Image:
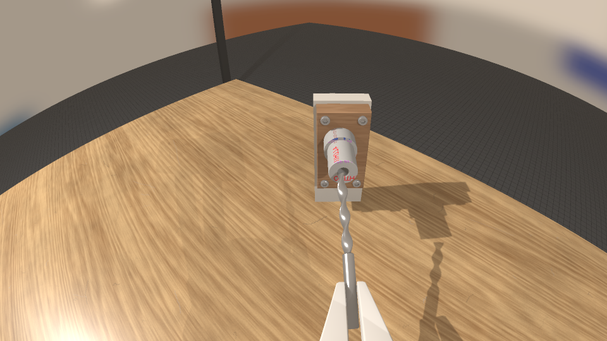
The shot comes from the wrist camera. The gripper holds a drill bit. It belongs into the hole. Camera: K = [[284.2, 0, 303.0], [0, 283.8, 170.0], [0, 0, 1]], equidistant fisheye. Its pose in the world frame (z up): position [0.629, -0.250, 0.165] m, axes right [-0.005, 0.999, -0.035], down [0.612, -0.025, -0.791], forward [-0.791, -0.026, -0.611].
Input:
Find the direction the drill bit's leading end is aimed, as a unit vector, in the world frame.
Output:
[-0.94, -0.01, 0.34]

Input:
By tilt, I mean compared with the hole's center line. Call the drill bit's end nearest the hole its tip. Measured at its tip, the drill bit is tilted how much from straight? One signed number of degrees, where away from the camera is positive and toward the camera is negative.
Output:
-20°

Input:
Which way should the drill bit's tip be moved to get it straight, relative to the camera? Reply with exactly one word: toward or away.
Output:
away
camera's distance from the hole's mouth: 16.0 cm
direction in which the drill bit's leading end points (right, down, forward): [-0.02, -0.84, 0.54]

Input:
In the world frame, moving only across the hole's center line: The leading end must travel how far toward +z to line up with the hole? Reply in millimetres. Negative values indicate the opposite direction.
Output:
-1.6
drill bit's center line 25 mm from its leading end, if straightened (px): (344, 207)
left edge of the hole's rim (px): (337, 173)

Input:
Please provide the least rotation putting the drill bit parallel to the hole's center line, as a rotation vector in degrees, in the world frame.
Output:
[-1, -20, -2]
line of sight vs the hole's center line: 38°
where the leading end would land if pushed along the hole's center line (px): (340, 170)

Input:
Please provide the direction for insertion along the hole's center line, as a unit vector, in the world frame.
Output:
[-1.00, 0.03, 0.00]
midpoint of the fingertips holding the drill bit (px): (350, 283)
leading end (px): (340, 175)

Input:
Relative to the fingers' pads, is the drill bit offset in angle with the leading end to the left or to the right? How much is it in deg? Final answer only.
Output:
left, 2°
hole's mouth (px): (343, 172)

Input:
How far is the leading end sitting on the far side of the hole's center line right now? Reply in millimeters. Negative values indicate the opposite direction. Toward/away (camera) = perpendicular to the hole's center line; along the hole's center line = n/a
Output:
-1.8
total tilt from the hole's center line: 20°
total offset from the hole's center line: 2.3 mm
